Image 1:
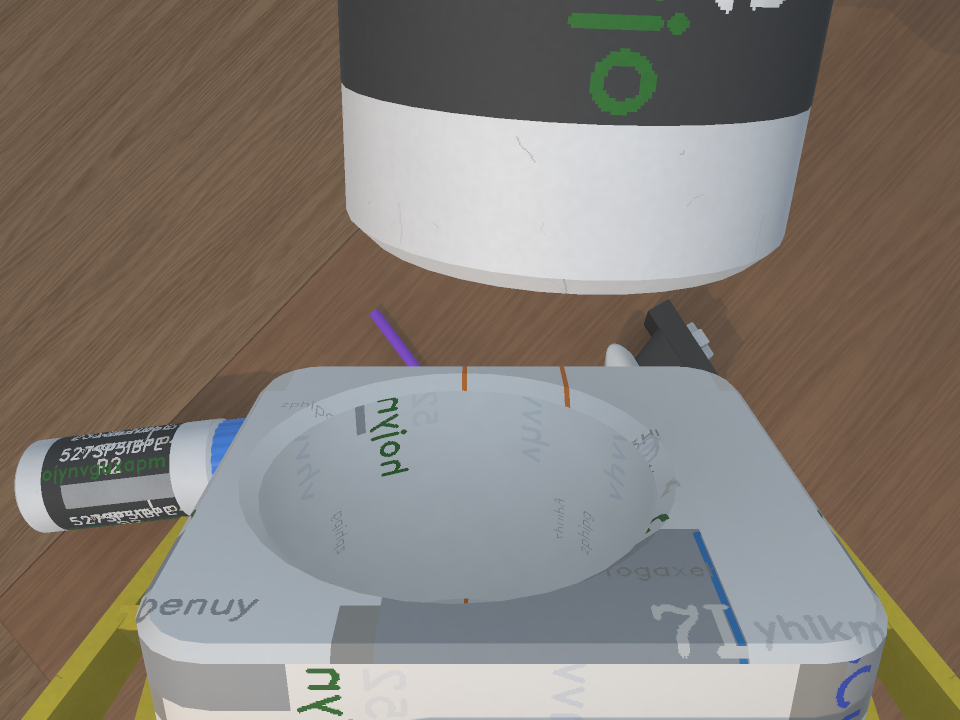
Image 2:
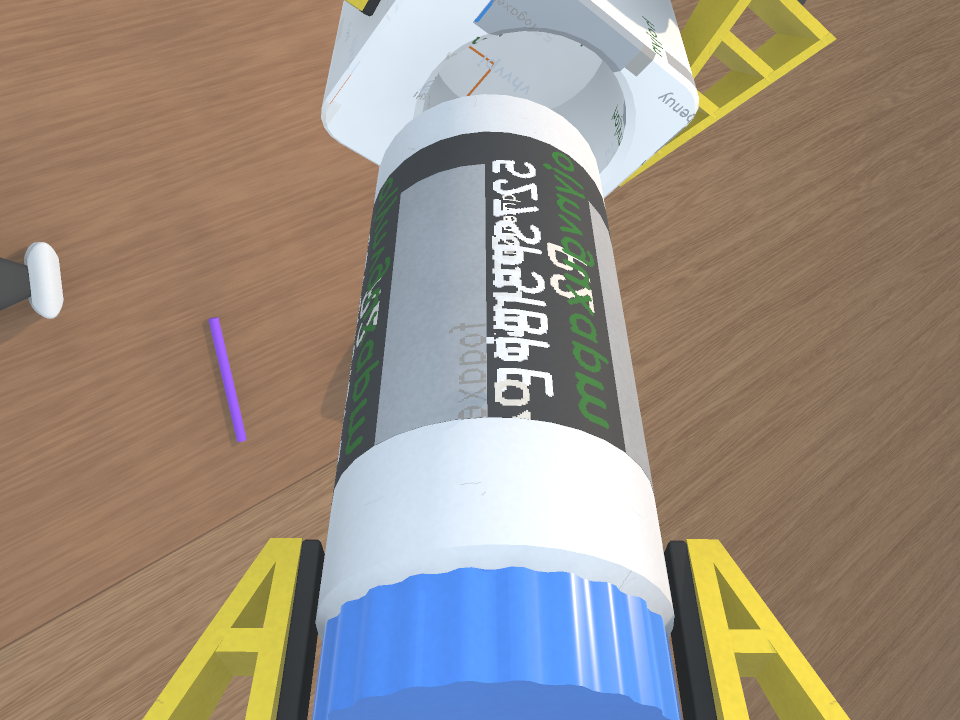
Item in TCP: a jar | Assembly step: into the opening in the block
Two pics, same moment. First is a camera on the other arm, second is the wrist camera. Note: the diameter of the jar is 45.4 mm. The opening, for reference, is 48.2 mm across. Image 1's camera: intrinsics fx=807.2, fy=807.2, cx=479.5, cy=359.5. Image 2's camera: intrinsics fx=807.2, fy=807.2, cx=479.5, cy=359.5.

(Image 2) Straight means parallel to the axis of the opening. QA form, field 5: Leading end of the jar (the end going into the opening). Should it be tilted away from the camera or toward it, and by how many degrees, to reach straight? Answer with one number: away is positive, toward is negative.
-3.3°
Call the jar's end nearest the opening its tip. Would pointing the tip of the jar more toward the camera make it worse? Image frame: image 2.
No
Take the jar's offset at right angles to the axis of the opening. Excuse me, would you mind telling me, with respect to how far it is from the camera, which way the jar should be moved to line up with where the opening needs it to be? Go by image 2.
Farther from the camera
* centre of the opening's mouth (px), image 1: (458, 460)
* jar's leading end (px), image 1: (559, 224)
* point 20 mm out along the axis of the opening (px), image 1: (456, 306)
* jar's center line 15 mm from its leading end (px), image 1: (571, 78)
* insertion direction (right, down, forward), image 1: [0.00, 0.92, 0.40]
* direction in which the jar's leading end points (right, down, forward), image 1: [-0.03, 0.90, 0.44]
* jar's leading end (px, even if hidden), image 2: (488, 189)
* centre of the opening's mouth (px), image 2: (523, 132)
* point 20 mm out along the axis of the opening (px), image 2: (527, 187)
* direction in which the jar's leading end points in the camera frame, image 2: [0.00, -0.74, 0.67]
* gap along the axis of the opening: 30 mm
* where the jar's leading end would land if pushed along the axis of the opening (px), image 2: (487, 105)
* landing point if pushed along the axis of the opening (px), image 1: (550, 462)
